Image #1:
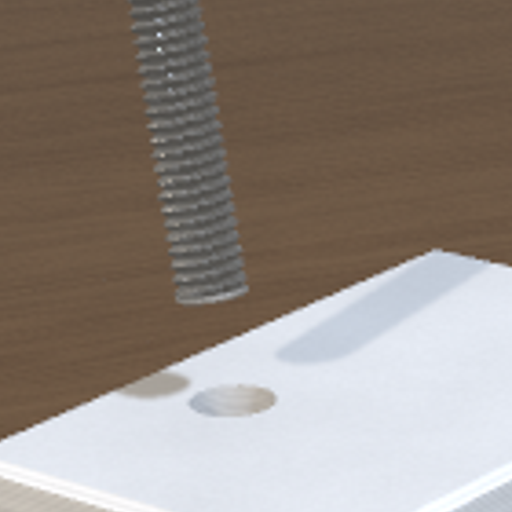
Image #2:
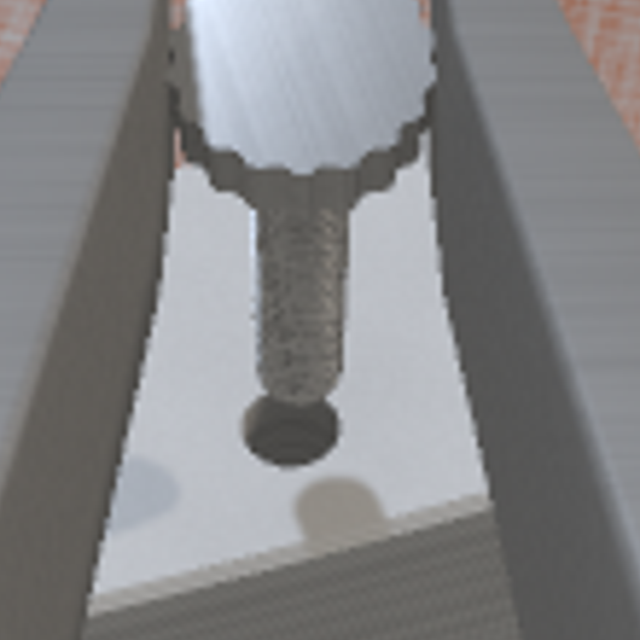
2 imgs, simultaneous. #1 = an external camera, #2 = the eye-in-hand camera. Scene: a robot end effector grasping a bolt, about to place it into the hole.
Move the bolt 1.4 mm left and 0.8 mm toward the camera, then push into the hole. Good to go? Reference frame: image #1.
No. That move goes the wrong way. Swing the bolt's upper end 6° right and 9° toward the camera, pivoting on its bottom. Move the bolt 1.4 mm right and 0.8 mm toward the camera. Then guide it straight in.
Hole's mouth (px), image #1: (232, 400)
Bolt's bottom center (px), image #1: (212, 297)
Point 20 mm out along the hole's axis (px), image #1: (221, 220)
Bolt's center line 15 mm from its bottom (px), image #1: (189, 155)
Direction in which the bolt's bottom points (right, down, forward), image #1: [0.14, 0.95, 0.28]
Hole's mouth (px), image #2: (290, 427)
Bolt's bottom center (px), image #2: (299, 366)
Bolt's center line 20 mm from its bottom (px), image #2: (300, 260)
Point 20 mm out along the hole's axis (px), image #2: (289, 295)
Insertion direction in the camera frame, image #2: [0.00, 0.74, 0.67]
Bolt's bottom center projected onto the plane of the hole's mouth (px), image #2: (299, 439)
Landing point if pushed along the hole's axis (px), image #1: (219, 398)
